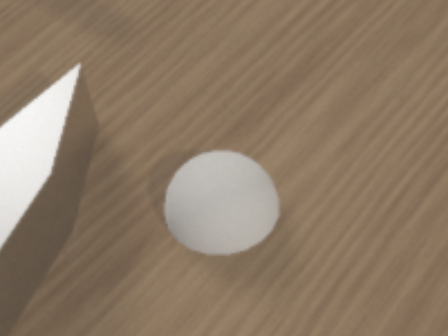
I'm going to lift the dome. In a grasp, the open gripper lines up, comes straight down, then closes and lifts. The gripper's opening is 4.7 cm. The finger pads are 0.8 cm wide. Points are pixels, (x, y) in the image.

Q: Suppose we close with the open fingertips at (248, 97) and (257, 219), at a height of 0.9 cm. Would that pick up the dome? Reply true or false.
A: false
